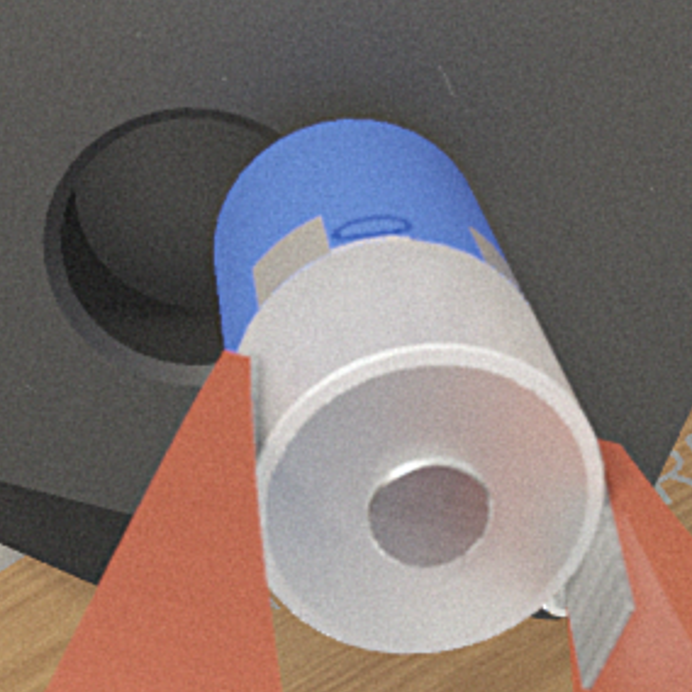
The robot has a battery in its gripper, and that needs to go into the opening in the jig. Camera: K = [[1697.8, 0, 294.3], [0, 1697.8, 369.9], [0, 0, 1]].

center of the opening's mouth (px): (194, 252)
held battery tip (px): (348, 247)
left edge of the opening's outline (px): (59, 252)
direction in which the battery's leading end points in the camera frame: [-0.09, -0.46, 0.89]
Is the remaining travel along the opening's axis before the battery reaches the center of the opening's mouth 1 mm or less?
no
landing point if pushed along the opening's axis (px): (346, 227)
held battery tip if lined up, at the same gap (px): (192, 272)
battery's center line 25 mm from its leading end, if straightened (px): (357, 337)
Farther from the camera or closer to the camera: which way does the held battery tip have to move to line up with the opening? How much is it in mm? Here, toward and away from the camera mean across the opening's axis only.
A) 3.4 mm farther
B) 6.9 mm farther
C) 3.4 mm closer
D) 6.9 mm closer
A
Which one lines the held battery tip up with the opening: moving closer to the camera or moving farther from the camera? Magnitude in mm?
3.4 mm farther
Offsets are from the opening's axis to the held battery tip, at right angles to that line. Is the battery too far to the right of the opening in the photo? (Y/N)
Y
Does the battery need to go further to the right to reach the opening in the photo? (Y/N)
N
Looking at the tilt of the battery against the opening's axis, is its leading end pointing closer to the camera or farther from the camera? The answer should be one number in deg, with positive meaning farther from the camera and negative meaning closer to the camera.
0
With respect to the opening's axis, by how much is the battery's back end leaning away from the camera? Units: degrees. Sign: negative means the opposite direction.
0
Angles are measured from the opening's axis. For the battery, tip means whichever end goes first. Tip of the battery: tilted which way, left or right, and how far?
4° to the left
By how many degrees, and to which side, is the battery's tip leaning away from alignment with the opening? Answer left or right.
4 degrees, left
